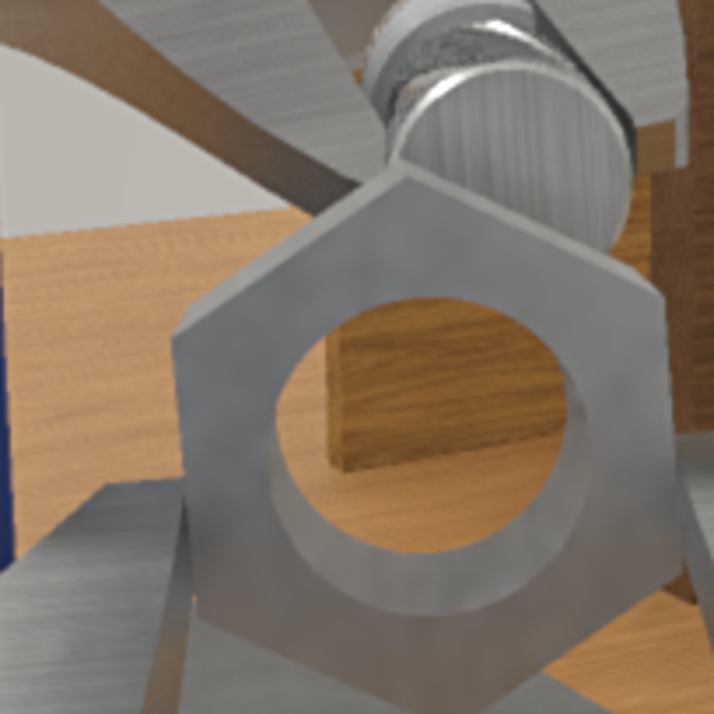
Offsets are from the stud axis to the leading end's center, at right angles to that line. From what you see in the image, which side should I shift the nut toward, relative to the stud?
The right
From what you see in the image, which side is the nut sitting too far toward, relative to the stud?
The left
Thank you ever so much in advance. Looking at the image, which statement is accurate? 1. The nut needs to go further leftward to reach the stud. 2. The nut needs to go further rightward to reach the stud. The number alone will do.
2
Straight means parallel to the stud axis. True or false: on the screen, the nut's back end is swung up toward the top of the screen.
True
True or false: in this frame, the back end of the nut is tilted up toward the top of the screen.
True
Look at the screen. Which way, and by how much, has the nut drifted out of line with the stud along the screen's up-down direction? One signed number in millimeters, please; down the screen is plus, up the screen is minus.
+12 mm
